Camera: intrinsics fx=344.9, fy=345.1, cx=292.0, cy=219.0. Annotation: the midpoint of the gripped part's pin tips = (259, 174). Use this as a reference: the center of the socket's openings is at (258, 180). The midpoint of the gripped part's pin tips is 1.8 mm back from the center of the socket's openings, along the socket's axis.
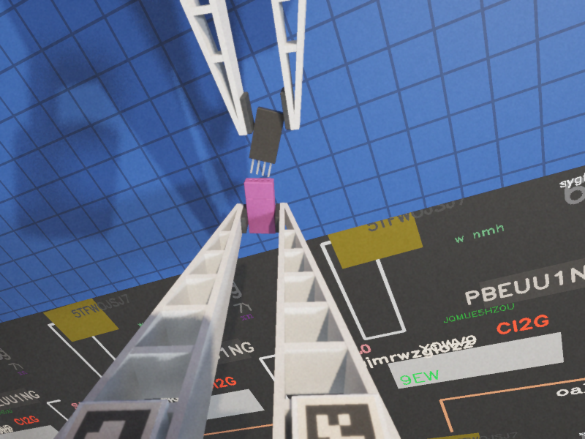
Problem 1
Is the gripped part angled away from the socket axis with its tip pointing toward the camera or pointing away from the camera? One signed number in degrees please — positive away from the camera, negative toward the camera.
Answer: -2
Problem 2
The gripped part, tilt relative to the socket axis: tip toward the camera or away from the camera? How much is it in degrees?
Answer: 2 deg toward
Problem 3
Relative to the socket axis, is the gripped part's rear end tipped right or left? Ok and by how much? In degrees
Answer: 14 deg right
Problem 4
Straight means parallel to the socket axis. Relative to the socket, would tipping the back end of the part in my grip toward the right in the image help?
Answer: No
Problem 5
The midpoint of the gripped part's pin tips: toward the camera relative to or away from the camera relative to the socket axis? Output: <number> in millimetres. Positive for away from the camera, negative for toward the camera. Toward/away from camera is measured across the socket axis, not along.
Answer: 1.7
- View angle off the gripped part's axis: 67 deg
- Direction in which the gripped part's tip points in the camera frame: [-0.21, 0.85, 0.48]
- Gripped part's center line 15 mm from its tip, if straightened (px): (257, 141)
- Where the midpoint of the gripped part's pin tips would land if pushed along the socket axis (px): (260, 178)
